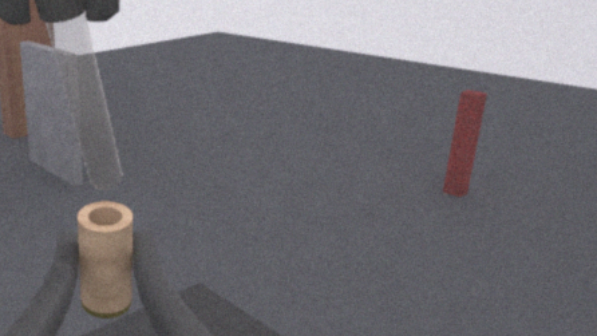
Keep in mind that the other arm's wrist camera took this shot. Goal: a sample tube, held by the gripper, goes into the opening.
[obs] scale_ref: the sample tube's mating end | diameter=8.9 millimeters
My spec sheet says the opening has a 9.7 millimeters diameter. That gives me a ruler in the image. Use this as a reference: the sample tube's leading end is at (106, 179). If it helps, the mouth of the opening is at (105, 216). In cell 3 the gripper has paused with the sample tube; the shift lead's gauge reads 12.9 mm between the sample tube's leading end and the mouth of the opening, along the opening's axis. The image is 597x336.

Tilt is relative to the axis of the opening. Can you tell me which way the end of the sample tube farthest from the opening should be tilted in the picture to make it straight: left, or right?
Right
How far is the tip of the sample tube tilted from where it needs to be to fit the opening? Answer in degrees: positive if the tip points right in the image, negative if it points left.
+10°
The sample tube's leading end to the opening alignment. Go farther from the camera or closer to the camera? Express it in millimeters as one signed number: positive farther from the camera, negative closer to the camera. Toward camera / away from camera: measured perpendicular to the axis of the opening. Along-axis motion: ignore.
2.1
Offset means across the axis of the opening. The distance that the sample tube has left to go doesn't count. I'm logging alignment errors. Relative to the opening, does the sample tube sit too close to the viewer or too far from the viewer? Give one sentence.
It sits too close to the viewer.
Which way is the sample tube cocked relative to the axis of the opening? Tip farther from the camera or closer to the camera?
Farther
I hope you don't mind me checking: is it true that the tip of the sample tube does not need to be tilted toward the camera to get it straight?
No
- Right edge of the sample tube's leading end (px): (121, 177)
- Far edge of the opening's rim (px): (105, 206)
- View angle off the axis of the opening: 57 degrees
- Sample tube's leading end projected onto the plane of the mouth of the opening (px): (107, 220)
